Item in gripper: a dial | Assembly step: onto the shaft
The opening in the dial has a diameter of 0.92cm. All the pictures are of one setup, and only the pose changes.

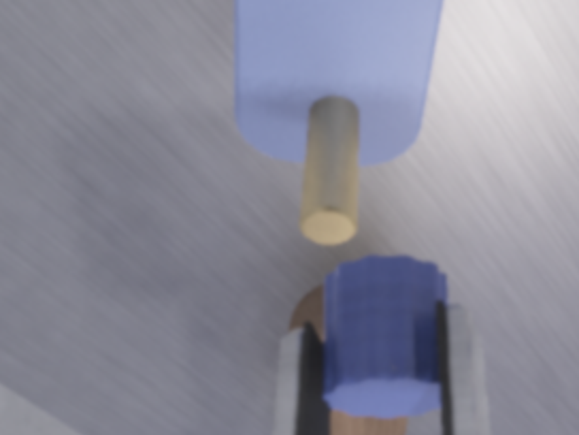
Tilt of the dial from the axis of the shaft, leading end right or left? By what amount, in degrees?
2 deg left
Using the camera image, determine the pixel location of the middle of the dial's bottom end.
(386,280)
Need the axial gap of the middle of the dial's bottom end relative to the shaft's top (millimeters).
13.7

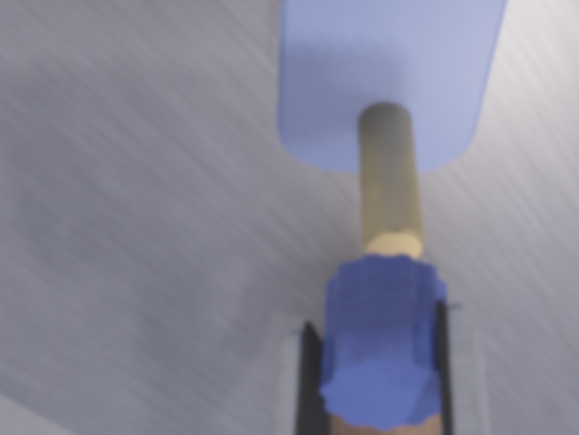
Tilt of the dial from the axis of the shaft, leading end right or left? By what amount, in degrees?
3 deg right
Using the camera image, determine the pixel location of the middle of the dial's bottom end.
(386,289)
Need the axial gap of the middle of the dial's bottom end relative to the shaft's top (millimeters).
5.2

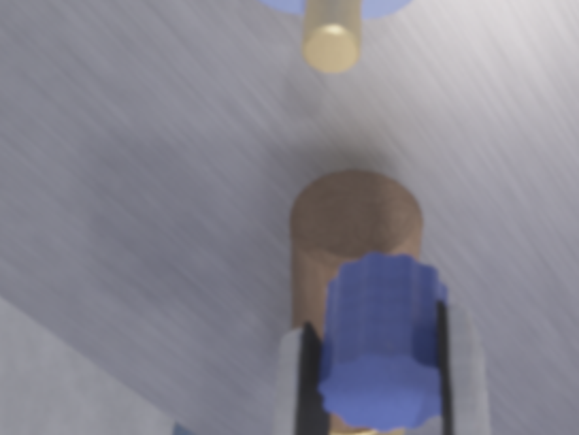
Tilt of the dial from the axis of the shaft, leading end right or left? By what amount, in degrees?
1 deg right
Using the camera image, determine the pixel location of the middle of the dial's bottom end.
(387,292)
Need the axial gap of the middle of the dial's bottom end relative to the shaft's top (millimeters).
28.4

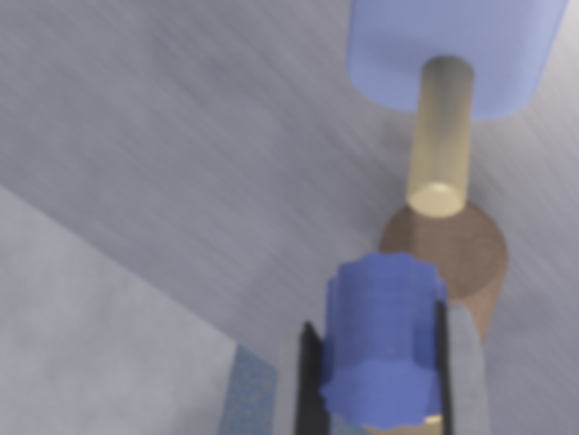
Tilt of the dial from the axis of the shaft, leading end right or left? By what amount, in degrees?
6 deg left
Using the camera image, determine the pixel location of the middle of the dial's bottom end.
(386,289)
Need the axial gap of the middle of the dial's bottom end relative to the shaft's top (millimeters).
15.7

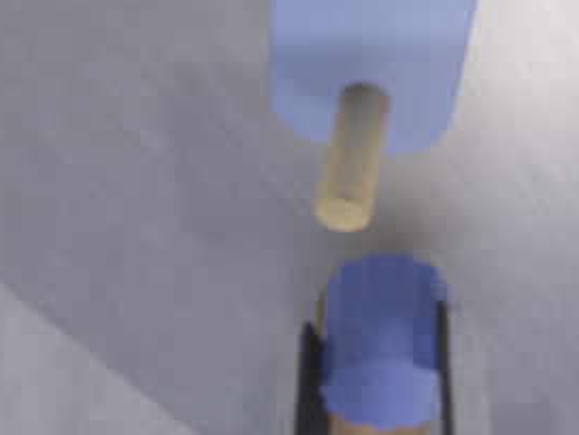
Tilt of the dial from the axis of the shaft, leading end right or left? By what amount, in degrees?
6 deg left
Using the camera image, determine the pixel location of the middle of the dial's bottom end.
(387,289)
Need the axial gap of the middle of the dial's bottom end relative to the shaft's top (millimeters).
15.0

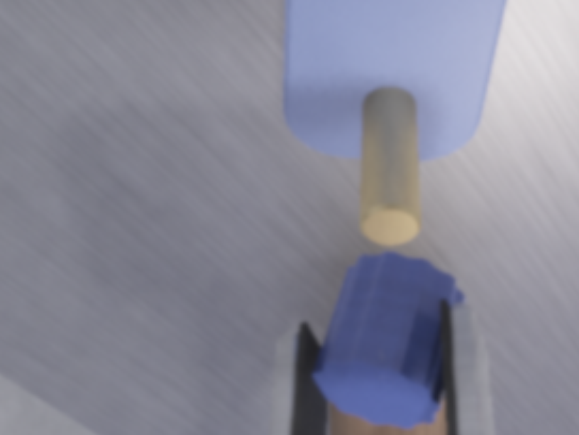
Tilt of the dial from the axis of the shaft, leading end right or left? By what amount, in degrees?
15 deg right
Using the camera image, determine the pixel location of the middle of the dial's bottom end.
(405,287)
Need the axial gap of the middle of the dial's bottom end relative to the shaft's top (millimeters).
7.9

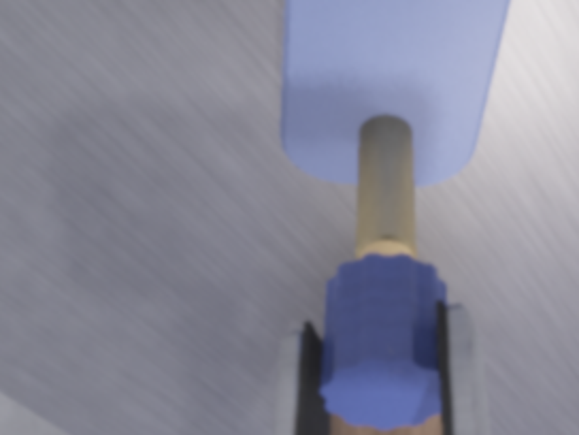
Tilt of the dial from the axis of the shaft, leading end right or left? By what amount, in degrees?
0 deg
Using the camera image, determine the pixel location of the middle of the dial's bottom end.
(386,289)
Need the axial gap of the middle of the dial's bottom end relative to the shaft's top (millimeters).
5.5

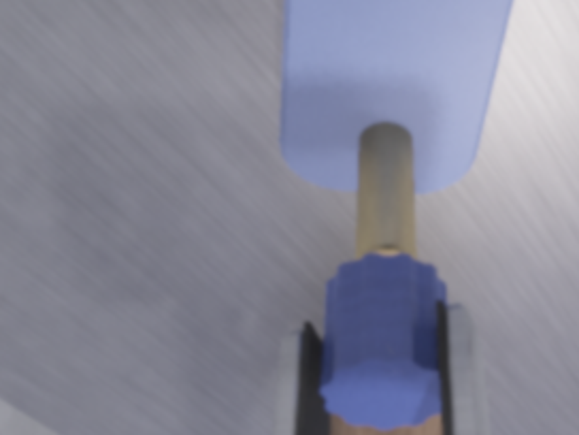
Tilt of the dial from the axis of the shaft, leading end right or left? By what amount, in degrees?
0 deg
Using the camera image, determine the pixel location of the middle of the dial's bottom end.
(386,289)
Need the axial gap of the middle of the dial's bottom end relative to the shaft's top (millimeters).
3.9
